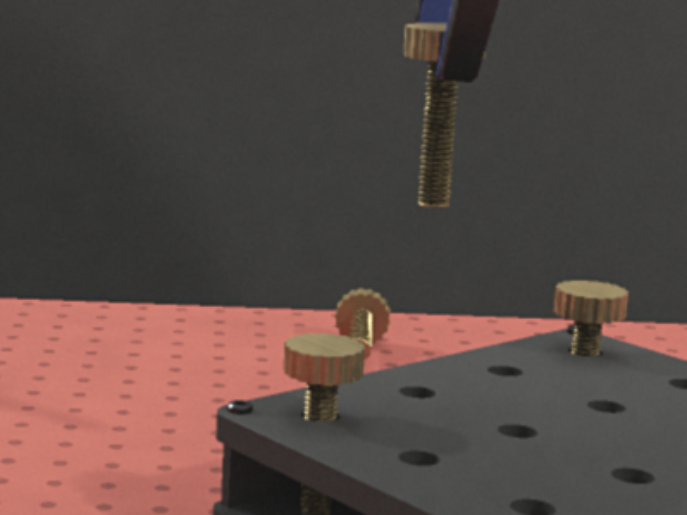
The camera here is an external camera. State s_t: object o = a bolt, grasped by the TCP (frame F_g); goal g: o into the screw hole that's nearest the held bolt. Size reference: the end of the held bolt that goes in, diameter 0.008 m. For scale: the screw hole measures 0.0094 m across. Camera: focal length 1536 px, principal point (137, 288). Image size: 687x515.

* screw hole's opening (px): (417, 392)
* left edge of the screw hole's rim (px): (398, 390)
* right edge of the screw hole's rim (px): (436, 393)
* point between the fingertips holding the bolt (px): (442, 65)
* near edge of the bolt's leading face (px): (433, 207)
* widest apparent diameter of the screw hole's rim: 37 px
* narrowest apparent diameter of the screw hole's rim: 12 px
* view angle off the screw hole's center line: 71.5 degrees
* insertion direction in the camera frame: [-0.02, 0.96, 0.26]
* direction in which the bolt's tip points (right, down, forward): [-0.02, 0.96, 0.27]
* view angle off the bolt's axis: 78.0 degrees

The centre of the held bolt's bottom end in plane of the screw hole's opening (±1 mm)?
no
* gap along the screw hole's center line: 48.7 mm
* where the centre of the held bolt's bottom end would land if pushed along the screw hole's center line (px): (419, 392)
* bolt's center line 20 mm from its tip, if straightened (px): (439, 123)
